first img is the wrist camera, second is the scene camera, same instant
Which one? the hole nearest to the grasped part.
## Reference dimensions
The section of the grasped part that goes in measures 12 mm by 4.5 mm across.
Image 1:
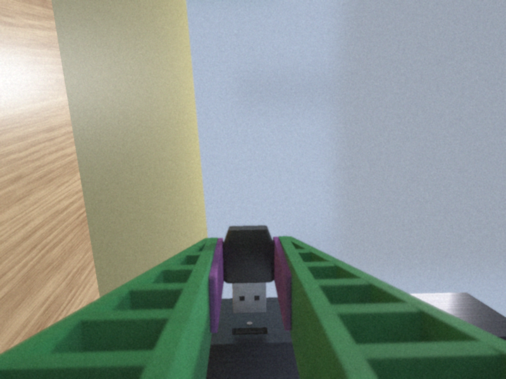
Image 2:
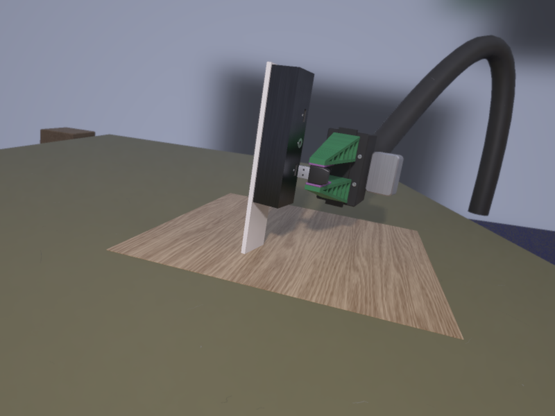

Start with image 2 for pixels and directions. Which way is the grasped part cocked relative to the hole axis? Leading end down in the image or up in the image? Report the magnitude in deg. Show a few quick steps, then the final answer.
Leading end at (298, 171)
30 mm back along its center line: (327, 177)
If it were straight, that would be at (326, 177)
The difference has a component of 0.2 px up in the image
At about 1.03 px/mm, that's 0.2 / 1.03 = 0.2 mm
Its tail end leans asin(0.2 / 30) = 0° that way
Answer: 0 degrees

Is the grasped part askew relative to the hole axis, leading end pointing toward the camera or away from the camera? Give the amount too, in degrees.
toward, 3 degrees

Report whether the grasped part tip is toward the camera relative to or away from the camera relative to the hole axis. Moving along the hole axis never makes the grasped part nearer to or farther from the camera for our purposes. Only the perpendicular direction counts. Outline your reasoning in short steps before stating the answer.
Image 2: leading end at (298, 171), hole at (295, 169)
Image 1: leading end at (249, 310), hole at (249, 331)
Let g be the gap along the axis, d the offset away from image 2's camera, and s the offset downward in image 2
s ≈ 0.6 mm
In image 2 it looks 3.2 mm out along the axis: 0.93 g + 0.37 d = 3.2
In image 1 it looks 7.1 mm out along the axis: 0.89 g - 0.45 d + 0.06 s = 7.1
Solving: g = 5.4 mm, d = -5.0 mm
Answer: toward

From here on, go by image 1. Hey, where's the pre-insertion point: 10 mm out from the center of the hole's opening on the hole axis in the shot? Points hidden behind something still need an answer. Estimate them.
(249, 303)

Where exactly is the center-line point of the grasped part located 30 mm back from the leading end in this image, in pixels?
(248, 230)

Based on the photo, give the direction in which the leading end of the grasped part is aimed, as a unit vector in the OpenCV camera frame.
[0.01, 0.99, 0.15]

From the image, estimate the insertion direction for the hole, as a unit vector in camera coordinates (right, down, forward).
[0.02, 0.99, 0.10]

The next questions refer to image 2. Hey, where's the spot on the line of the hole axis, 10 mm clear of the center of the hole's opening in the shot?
(304, 171)

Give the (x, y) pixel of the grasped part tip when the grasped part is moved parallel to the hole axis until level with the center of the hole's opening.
(293, 170)

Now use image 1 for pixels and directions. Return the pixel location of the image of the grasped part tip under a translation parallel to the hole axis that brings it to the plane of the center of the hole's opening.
(249, 324)

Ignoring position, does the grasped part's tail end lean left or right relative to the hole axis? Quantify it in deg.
0 degrees
